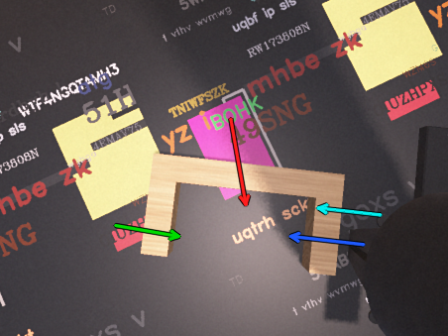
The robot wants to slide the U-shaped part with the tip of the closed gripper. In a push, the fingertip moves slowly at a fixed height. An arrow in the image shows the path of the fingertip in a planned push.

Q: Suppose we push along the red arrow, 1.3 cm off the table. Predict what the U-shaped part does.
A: It slides along with almost no turn.
